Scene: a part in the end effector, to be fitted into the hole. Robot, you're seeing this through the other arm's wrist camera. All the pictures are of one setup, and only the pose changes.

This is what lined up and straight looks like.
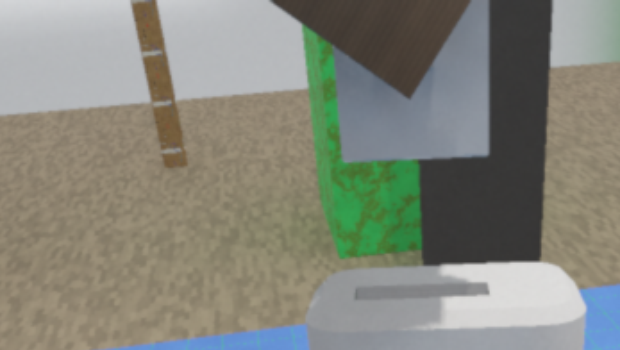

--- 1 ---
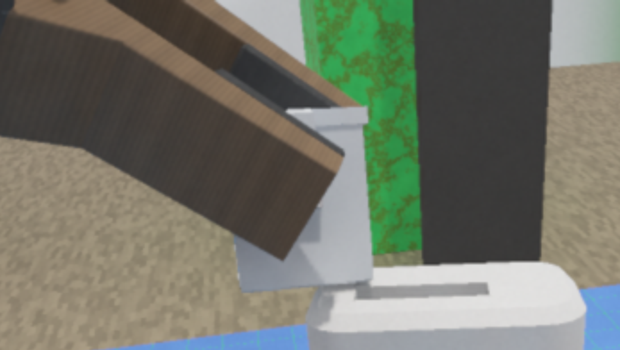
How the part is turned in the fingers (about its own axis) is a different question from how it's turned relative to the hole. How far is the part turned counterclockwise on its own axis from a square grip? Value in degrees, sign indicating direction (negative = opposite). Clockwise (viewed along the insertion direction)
19
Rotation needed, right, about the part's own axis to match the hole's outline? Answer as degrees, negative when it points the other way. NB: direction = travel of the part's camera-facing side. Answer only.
-15
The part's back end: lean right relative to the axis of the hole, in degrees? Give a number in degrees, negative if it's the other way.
0
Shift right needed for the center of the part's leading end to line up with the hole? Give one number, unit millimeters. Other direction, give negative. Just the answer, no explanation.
15.7
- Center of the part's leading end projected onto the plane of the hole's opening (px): (307, 290)

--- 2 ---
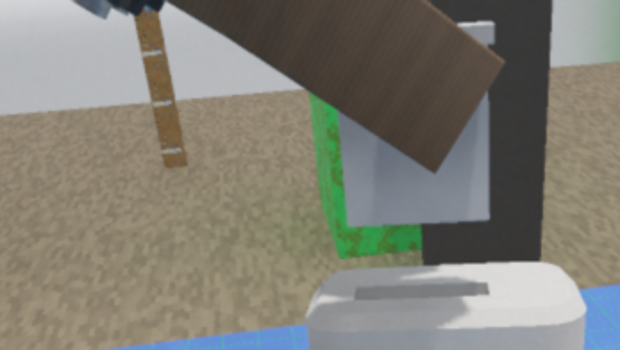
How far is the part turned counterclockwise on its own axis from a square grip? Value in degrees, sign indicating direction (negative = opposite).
-12
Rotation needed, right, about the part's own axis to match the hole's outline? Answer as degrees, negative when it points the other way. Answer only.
0
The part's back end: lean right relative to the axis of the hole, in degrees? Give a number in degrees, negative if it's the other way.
0
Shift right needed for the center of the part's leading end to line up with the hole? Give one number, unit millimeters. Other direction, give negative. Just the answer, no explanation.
0.0
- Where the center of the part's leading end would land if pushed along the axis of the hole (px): (421, 291)

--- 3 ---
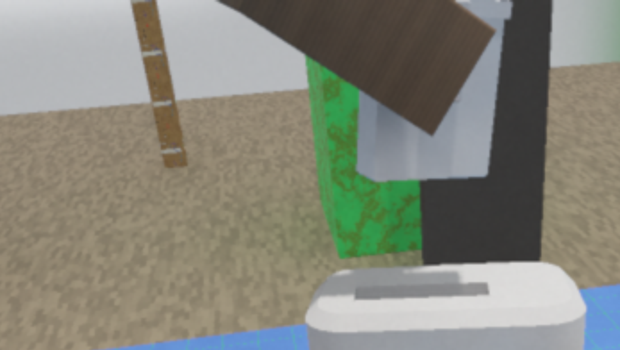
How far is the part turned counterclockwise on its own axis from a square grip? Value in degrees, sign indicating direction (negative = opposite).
29
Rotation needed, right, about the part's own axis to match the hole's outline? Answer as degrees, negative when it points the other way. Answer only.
-29
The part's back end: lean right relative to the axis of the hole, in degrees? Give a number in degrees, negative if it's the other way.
7
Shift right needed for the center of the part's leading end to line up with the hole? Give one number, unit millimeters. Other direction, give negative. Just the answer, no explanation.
-0.8
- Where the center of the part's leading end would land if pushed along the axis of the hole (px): (426, 264)

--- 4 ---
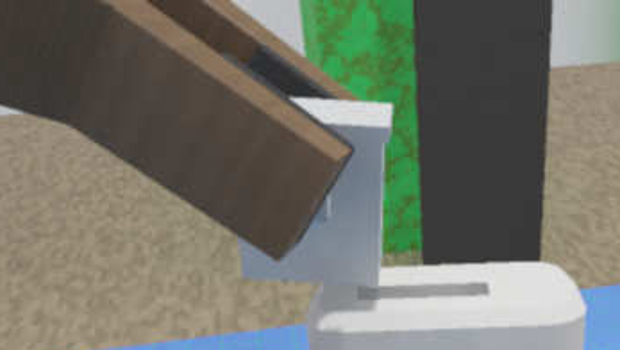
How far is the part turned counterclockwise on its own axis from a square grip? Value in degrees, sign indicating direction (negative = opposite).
11
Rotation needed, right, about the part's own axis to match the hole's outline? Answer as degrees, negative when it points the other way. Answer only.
0
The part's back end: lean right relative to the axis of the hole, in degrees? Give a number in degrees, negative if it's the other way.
4
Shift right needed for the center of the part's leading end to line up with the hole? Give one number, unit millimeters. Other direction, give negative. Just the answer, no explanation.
14.5
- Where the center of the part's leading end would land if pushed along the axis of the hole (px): (315, 294)

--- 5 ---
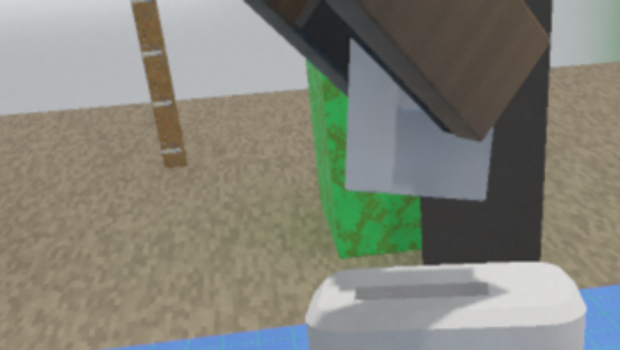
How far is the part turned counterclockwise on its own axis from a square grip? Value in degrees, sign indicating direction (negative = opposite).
-32
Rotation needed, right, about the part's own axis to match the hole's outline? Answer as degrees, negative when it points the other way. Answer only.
0
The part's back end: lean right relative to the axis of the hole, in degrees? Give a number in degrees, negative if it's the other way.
7
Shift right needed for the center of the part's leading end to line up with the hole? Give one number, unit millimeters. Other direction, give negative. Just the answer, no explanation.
0.2
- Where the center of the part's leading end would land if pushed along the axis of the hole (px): (419, 285)
